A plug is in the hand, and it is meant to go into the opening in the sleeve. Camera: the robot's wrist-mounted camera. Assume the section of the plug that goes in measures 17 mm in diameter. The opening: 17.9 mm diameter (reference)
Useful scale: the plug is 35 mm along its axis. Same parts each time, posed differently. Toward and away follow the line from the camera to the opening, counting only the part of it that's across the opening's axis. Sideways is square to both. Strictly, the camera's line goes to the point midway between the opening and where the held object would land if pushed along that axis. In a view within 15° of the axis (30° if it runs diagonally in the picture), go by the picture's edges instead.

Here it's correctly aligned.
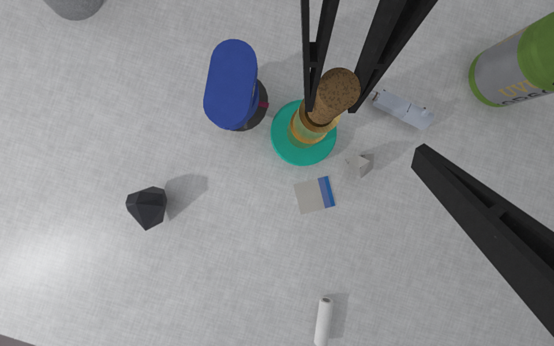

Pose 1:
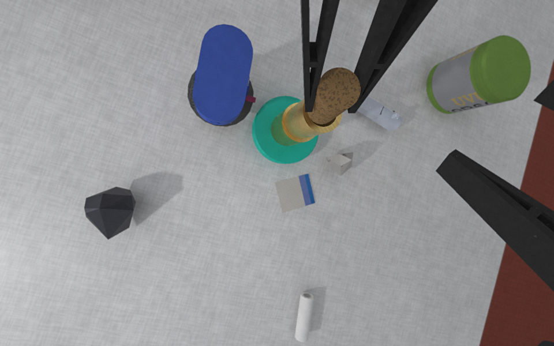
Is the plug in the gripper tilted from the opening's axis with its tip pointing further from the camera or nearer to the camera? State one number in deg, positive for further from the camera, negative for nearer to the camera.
11
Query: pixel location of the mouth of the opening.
[323, 111]
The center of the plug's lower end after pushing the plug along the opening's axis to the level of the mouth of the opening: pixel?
[319, 110]

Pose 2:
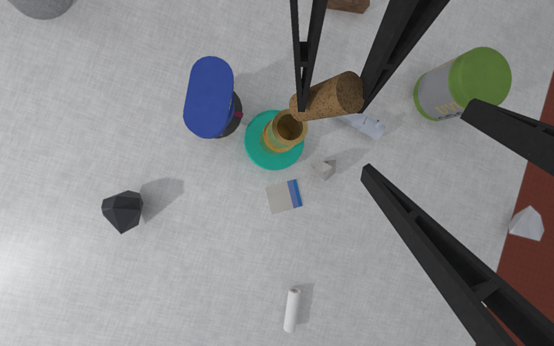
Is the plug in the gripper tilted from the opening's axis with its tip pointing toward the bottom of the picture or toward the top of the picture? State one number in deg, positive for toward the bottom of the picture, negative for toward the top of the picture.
-2
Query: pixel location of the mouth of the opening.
[290, 127]
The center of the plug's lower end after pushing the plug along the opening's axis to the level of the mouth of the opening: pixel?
[289, 117]

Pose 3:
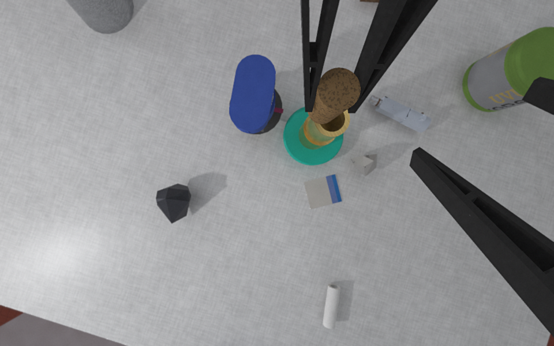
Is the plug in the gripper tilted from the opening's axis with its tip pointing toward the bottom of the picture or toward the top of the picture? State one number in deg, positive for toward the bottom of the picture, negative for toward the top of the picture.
0
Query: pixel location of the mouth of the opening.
[332, 118]
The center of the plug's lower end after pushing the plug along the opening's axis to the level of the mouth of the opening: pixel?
[313, 120]

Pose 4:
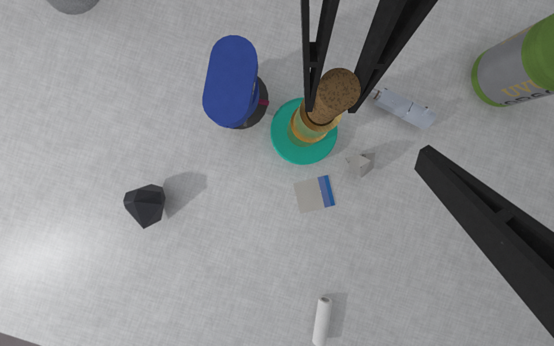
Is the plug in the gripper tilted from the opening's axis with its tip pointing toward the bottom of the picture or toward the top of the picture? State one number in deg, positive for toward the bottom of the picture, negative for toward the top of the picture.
0
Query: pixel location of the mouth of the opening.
[321, 110]
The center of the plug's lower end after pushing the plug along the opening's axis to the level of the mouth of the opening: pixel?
[320, 110]

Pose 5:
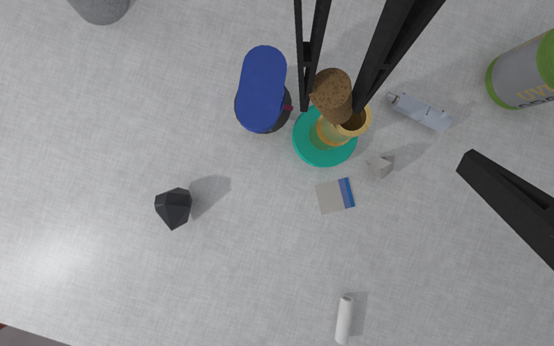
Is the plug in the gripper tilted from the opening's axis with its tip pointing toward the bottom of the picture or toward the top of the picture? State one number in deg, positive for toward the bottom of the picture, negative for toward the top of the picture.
1
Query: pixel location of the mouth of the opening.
[351, 116]
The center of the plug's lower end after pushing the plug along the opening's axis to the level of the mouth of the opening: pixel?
[333, 114]
